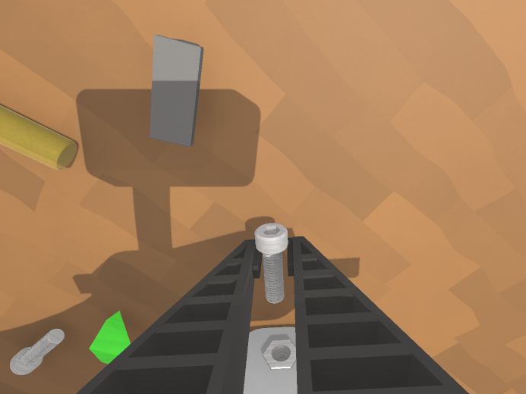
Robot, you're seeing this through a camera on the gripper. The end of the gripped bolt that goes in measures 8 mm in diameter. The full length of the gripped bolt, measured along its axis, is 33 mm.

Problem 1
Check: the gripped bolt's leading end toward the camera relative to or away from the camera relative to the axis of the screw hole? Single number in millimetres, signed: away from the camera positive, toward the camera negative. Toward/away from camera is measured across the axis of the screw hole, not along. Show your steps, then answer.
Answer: Tip at (275, 297), screw hole at (281, 352)
Gap along the axis ≈ 33.8 mm
Pushed straight in, it lands at (280, 350)
Its miss has a component of 2.4 px away from the camera
Scale that way ≈ 1.84 px/mm
Offset = 2.4 / 1.84 = 1.3 mm
Final answer: 1.3
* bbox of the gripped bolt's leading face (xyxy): [266, 290, 284, 303]
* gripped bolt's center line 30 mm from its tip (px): (271, 237)
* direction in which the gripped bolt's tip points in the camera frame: [0.03, 0.89, 0.45]
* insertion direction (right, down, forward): [0.06, 0.89, 0.46]
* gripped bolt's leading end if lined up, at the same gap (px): (275, 299)
